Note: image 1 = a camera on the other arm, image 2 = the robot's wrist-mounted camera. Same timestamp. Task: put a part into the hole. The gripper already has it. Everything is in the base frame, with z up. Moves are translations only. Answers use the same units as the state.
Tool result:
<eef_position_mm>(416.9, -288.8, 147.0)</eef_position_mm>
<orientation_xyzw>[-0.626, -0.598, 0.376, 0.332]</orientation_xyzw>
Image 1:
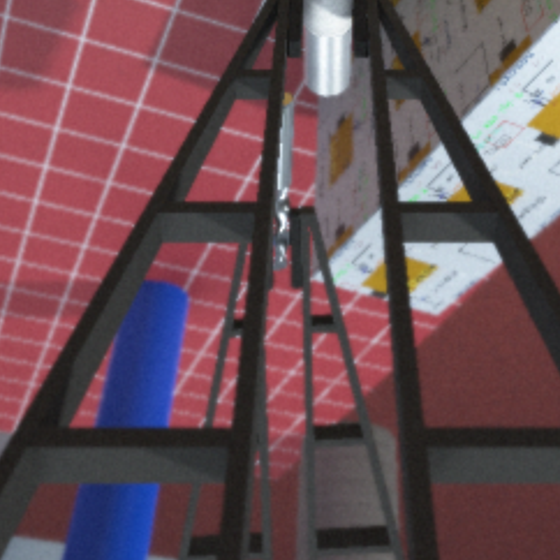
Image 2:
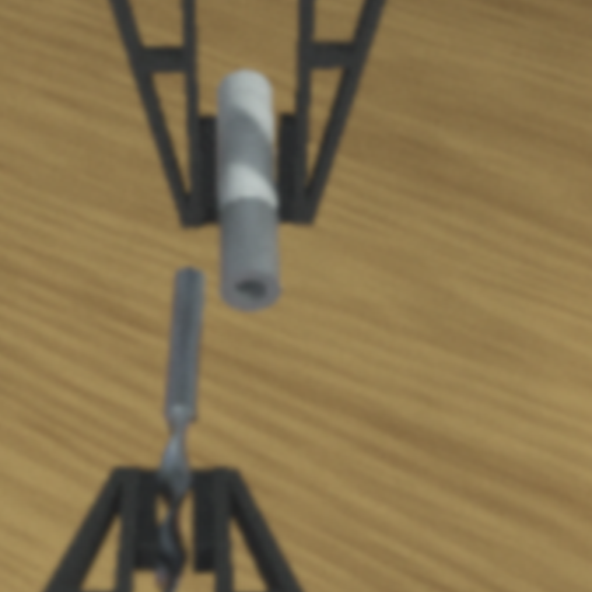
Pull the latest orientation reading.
[-0.626, -0.598, 0.376, 0.332]
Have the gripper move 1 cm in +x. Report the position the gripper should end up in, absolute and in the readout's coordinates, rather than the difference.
(426.9, -288.8, 147.0)
